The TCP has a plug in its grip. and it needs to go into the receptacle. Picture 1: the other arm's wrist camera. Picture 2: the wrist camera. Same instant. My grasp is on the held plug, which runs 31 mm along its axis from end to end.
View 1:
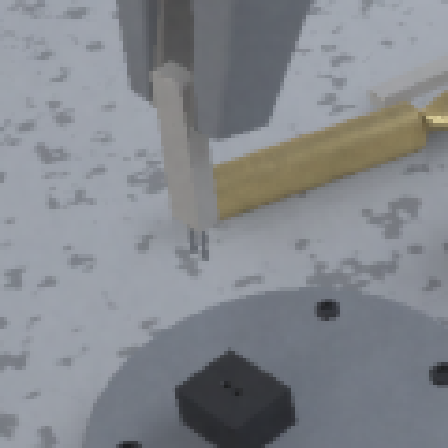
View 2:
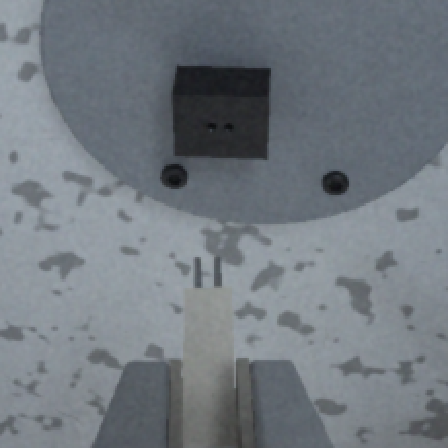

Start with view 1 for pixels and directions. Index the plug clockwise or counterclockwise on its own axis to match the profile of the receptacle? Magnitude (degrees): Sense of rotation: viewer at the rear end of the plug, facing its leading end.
0°
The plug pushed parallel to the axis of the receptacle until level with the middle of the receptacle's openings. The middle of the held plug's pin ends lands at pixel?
(225, 392)
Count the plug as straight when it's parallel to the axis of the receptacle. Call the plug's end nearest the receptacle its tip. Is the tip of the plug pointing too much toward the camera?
No
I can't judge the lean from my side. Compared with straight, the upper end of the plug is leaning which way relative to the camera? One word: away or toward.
toward
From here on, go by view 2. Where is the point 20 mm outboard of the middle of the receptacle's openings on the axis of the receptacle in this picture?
(210, 217)
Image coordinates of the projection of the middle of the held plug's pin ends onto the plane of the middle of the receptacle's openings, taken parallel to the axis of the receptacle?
(220, 134)
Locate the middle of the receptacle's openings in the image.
(220, 127)
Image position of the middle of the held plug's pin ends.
(207, 259)
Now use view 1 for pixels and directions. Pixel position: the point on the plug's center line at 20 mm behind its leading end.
(184, 141)
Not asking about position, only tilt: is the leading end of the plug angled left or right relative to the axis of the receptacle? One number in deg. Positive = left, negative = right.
+2
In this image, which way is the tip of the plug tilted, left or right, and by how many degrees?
Left, 2 degrees
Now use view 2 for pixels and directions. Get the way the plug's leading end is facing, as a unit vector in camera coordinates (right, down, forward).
[0.01, -0.61, 0.79]
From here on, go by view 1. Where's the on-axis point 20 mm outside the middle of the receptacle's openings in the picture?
(213, 287)
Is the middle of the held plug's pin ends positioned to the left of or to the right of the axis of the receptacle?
left
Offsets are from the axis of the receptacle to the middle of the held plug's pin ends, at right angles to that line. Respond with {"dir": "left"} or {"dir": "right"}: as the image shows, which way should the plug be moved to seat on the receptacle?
{"dir": "right"}
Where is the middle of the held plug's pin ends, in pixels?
(200, 255)
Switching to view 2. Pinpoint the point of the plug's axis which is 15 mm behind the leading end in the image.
(208, 346)
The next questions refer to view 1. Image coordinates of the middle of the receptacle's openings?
(232, 387)
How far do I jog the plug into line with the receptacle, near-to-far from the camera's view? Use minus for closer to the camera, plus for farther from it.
+0.8 mm
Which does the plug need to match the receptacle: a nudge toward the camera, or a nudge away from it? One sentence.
It needs a nudge away from the camera.
